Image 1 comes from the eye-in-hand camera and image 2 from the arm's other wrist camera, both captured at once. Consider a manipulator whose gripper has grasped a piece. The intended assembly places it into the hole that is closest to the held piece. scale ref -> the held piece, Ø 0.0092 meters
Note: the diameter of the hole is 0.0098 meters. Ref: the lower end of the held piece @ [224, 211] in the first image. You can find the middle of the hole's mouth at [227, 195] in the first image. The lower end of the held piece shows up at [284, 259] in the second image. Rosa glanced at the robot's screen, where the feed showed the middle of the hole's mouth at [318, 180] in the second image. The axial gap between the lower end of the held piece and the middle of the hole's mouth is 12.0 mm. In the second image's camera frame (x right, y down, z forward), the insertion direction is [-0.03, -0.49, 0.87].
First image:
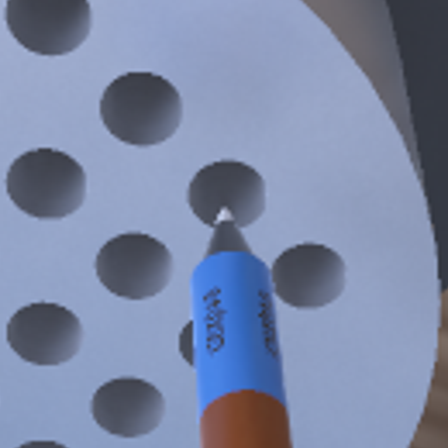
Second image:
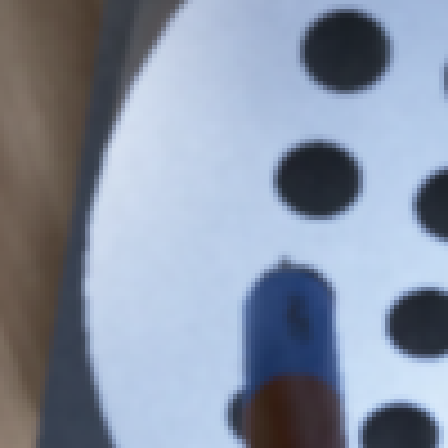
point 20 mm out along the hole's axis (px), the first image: [229, 282]
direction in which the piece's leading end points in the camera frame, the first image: [-0.12, -0.67, 0.73]
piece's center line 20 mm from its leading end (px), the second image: [290, 340]
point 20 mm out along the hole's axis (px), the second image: [316, 269]
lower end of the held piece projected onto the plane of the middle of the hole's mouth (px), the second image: [287, 206]
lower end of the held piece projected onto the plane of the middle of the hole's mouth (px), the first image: [223, 161]
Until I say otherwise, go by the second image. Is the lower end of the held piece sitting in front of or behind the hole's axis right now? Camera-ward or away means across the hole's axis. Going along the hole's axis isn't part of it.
behind
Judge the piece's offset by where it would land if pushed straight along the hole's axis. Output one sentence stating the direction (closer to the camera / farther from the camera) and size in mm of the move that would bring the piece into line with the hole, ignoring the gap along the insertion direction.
Move it 3 mm closer to the camera.
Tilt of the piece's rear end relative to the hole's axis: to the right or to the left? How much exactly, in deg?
3 degrees right
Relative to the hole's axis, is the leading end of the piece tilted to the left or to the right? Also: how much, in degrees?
3 degrees left
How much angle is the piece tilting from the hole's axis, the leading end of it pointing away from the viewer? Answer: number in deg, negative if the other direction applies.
6
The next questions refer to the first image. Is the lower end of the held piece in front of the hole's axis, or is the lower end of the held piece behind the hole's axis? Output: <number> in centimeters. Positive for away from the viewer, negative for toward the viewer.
-0.5
